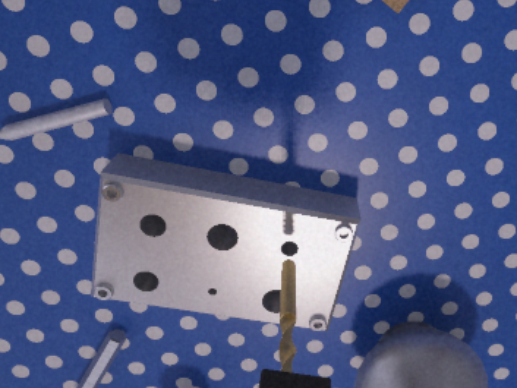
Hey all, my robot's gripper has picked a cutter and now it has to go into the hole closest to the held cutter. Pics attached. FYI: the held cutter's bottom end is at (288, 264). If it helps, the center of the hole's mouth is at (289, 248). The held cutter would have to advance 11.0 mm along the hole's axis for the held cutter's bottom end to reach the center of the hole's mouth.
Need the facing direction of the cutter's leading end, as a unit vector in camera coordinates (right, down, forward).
[-0.10, -0.27, 0.96]
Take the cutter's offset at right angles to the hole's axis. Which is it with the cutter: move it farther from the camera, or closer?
Move it farther from the camera, 1.0 mm.
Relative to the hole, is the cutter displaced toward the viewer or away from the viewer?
Toward the viewer
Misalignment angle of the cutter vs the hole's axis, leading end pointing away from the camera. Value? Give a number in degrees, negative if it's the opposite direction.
6
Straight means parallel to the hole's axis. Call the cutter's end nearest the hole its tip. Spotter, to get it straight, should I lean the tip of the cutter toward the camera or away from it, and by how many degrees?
Toward the camera, 6°
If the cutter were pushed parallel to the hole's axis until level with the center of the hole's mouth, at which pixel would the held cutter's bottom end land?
(289, 246)
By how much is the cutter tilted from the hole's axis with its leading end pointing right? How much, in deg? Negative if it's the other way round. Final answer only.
-1
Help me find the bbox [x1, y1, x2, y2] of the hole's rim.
[280, 241, 298, 256]
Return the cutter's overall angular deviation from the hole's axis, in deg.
6°
